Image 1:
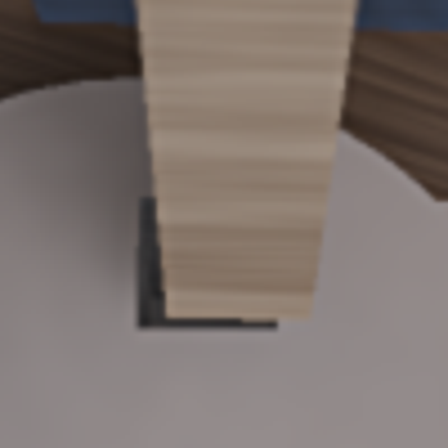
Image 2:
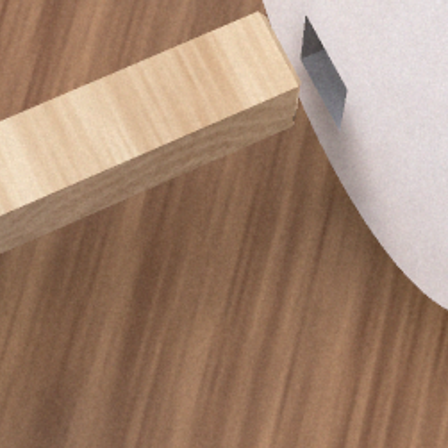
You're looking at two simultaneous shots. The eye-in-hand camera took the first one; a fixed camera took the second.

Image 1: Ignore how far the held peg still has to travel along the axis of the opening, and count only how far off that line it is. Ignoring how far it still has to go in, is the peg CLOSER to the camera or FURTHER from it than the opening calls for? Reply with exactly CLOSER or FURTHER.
CLOSER

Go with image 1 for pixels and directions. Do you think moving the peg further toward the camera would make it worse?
Yes

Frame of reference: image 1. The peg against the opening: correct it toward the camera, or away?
away

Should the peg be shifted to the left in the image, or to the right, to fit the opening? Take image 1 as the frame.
It should be shifted to the left.

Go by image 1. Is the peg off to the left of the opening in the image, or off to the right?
It's off to the right.

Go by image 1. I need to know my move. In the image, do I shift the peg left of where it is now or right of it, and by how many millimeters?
Left of it, 3.3 mm
